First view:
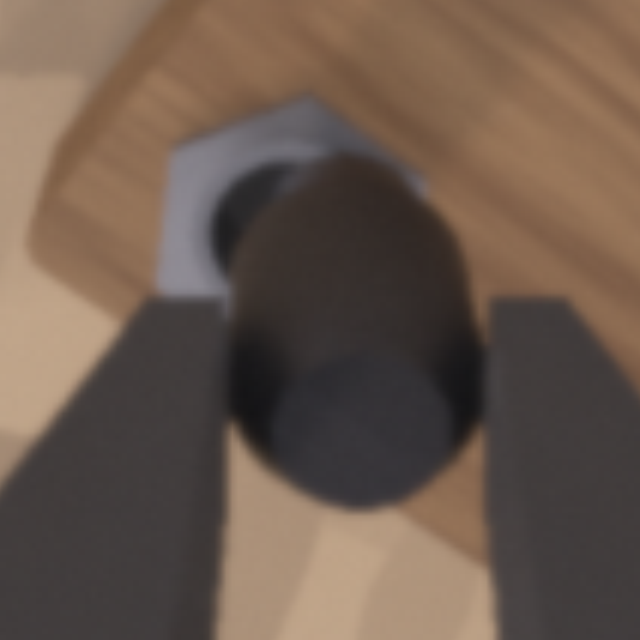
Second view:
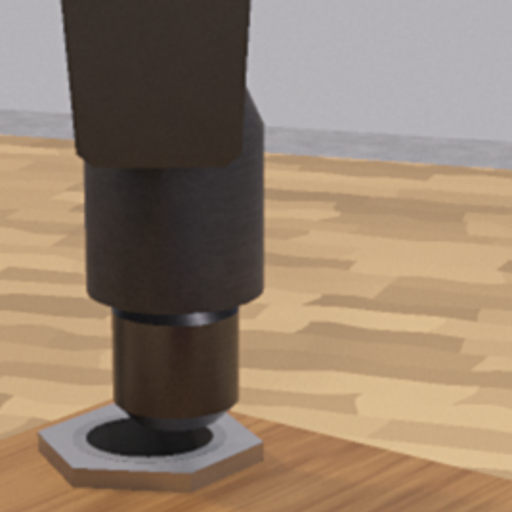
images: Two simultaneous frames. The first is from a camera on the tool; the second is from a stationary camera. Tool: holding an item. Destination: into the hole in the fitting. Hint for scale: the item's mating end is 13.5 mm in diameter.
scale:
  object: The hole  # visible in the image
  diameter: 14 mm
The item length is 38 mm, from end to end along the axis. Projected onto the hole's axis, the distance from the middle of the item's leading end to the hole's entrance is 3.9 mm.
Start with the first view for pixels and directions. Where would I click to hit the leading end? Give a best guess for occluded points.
x=343, y=219
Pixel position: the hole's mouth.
x=290, y=235
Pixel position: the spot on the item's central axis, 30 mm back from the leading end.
x=357, y=380
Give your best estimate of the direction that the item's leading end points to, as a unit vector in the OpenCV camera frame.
[-0.04, -0.43, 0.90]
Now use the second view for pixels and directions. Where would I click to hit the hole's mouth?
x=149, y=436
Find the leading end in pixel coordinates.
x=176, y=415
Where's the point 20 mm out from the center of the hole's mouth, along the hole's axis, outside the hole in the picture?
x=147, y=258
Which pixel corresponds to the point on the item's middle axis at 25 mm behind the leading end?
x=174, y=185
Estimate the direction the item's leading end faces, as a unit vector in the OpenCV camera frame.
[0.00, 0.95, 0.30]
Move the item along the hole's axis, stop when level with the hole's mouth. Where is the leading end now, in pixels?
x=176, y=450
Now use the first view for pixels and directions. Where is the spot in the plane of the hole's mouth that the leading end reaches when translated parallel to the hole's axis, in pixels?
x=343, y=202
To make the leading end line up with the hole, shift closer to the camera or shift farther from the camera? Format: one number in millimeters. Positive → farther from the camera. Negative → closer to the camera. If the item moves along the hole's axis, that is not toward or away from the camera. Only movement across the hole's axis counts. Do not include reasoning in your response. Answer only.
3.1
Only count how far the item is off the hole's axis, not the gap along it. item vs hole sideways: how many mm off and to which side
4.5 mm, right
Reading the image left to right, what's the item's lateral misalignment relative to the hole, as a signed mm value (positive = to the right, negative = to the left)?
+4.5 mm
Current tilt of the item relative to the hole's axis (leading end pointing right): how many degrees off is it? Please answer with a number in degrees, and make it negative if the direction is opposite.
-1
